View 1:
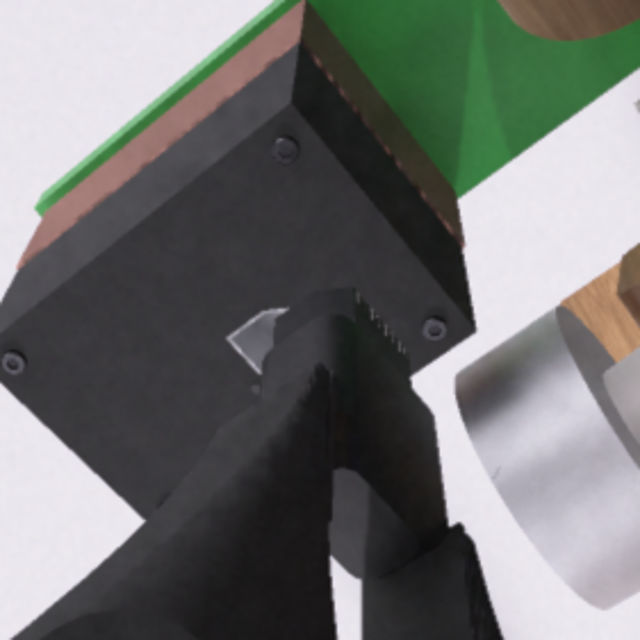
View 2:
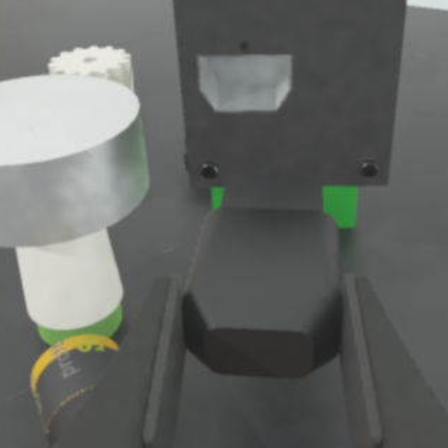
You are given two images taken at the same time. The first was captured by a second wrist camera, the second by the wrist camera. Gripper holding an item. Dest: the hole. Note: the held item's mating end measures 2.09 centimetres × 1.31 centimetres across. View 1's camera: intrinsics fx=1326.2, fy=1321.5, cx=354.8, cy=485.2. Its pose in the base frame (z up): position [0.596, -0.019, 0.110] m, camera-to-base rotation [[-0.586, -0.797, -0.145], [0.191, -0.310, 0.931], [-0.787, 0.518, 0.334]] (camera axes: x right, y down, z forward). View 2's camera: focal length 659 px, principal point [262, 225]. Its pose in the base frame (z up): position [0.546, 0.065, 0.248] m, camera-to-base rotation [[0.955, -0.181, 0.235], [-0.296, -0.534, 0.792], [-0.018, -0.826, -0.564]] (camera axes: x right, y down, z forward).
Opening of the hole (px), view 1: [296, 359]
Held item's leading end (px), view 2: [274, 200]

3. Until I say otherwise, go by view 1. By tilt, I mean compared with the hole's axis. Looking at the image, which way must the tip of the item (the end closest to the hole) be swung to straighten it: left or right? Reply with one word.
right
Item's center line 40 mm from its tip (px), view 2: [262, 320]
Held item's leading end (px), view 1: [348, 341]
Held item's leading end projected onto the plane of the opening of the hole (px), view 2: [274, 148]
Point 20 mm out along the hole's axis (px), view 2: [242, 120]

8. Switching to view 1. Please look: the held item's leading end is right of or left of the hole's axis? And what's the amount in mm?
Right, 8 mm

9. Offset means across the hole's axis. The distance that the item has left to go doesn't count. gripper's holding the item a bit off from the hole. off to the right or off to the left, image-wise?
to the right

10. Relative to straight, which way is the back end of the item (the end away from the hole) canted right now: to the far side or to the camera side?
Far side

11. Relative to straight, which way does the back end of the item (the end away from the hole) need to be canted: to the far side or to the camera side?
Camera side

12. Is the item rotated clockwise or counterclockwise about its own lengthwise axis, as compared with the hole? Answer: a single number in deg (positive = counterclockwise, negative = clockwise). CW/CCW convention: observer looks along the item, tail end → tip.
-1.0
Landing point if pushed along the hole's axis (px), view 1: [348, 277]
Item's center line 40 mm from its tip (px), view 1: [353, 489]
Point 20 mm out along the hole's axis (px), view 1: [292, 413]

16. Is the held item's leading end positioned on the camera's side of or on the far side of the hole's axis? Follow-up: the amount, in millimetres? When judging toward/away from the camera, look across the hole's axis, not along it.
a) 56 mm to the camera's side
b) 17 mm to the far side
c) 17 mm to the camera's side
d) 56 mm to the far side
c
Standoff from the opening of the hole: 25 mm
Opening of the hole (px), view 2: [245, 84]

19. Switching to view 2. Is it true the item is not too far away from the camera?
No

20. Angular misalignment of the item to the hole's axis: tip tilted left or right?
Right
